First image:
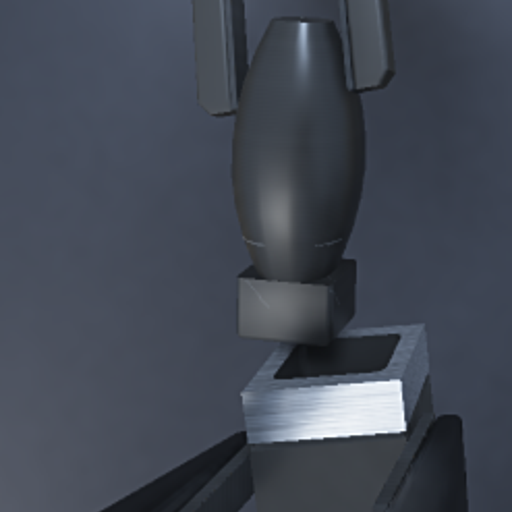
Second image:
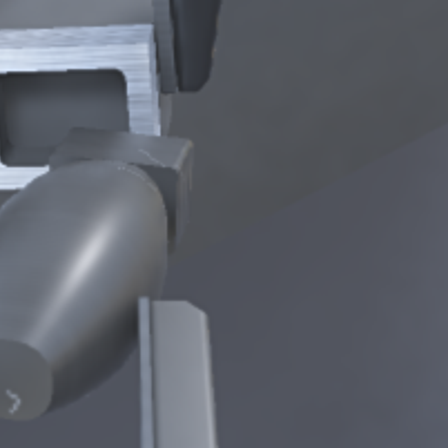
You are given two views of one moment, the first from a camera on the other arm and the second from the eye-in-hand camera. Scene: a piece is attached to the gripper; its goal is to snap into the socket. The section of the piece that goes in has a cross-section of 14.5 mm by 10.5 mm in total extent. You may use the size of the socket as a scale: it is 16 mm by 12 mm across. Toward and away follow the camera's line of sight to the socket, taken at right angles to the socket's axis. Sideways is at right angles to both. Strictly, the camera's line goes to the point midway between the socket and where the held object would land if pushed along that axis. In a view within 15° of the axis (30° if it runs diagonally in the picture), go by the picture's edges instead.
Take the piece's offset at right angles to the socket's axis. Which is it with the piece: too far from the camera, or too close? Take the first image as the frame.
Too far from the camera, 9 mm.
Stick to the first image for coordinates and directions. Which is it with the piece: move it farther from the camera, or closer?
Move it closer to the camera, 9 mm.
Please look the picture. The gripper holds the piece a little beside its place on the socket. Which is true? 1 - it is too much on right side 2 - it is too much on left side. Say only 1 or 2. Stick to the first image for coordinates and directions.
2
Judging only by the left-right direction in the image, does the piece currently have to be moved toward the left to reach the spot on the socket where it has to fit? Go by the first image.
No
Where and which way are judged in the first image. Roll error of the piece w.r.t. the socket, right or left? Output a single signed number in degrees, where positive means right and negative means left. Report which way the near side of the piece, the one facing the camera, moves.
-5
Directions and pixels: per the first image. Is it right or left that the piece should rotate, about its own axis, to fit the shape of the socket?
Right
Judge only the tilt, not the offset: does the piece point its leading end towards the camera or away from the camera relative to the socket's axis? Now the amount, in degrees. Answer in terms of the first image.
Away, 3 deg
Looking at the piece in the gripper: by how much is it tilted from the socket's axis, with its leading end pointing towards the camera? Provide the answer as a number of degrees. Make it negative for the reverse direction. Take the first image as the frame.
-3
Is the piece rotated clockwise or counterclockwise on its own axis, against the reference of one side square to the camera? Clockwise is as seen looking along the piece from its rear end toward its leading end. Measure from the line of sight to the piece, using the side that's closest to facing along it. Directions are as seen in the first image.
Clockwise
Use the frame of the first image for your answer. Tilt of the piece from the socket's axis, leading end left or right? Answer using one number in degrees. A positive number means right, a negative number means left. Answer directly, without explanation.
-7
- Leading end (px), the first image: [297, 327]
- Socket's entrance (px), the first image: [340, 355]
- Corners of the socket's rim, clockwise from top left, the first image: [299, 341], [403, 333], [384, 371], [269, 380]
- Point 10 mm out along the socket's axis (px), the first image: [332, 290]
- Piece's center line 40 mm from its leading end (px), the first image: [302, 70]
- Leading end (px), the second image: [131, 172]
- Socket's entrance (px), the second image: [61, 118]
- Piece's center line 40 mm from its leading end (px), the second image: [32, 337]
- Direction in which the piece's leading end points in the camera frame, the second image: [0.24, -0.34, 0.91]
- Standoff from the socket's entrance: 2 mm
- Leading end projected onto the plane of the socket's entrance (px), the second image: [132, 165]
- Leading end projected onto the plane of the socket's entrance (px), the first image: [299, 340]
